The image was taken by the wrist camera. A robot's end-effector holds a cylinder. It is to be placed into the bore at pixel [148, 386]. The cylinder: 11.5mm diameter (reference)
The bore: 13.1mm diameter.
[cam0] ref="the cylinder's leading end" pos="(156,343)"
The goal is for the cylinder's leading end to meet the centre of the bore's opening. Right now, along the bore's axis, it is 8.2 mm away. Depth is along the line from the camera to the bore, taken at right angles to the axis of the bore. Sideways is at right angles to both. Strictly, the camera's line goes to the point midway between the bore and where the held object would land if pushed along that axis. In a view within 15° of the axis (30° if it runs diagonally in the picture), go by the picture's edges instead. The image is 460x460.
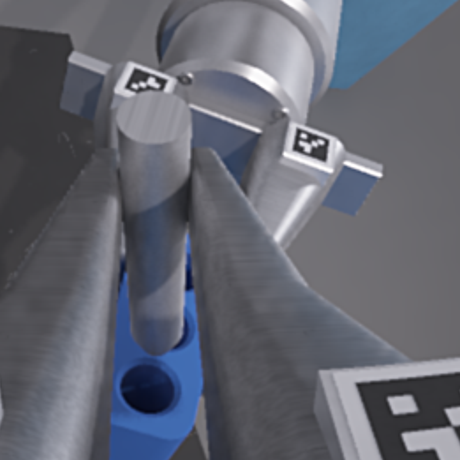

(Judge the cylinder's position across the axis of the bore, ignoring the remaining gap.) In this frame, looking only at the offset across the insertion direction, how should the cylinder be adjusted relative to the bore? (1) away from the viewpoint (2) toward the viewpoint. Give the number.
2
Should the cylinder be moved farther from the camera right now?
No
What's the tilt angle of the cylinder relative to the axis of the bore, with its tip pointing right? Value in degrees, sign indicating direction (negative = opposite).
12
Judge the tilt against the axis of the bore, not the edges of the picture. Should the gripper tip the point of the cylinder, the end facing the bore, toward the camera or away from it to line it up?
Toward the camera
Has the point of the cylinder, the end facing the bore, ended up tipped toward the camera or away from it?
Away from it
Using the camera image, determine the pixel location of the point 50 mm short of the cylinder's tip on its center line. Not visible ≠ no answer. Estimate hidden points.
(154,212)
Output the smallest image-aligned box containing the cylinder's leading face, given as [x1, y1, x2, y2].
[141, 330, 172, 356]
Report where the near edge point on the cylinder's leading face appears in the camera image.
(150,355)
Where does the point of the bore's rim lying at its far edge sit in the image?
(159,365)
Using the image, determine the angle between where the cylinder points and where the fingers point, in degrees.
65 deg
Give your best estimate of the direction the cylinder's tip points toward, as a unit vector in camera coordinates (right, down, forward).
[-0.03, 0.74, 0.67]
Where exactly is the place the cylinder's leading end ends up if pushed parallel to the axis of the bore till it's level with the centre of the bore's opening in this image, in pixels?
(149,358)
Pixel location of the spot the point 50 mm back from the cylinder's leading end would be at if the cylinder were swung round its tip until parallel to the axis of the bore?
(218,216)
